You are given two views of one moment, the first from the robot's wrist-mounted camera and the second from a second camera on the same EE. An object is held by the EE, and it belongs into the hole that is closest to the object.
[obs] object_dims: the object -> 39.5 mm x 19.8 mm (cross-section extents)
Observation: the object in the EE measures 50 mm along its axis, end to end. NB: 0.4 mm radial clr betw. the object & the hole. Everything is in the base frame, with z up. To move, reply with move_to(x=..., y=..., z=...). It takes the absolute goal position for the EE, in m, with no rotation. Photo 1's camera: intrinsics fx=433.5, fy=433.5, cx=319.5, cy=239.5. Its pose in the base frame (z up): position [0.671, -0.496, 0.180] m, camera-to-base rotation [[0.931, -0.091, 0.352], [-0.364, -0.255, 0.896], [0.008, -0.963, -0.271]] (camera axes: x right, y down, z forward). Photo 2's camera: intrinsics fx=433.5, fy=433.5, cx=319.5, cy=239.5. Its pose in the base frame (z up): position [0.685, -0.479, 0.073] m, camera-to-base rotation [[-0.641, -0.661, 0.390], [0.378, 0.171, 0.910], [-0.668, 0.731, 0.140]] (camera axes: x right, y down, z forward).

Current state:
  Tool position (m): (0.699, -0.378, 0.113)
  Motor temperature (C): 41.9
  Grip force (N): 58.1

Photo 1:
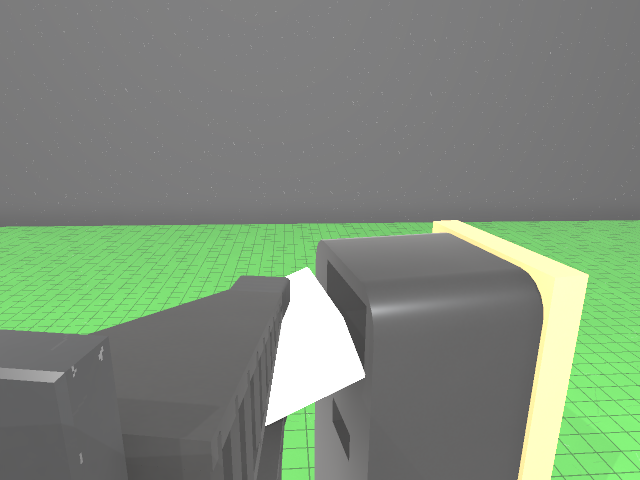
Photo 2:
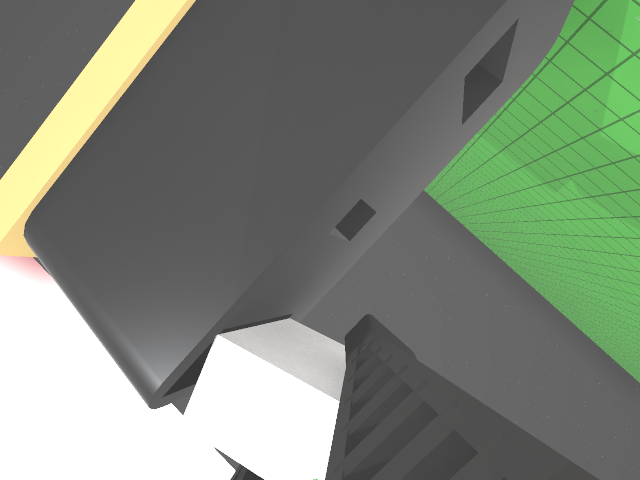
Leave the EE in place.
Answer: move_to(x=0.699, y=-0.378, z=0.113)

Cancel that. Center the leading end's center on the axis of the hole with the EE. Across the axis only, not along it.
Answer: move_to(x=0.699, y=-0.376, z=0.113)
